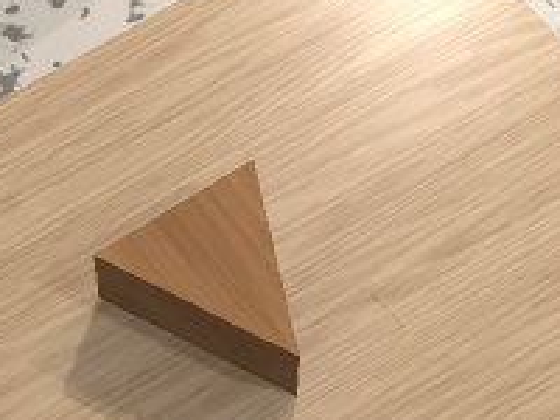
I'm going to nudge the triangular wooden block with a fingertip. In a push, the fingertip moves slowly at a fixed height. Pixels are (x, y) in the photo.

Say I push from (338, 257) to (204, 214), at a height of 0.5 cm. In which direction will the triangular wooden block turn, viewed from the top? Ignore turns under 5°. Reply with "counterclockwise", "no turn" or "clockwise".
counterclockwise
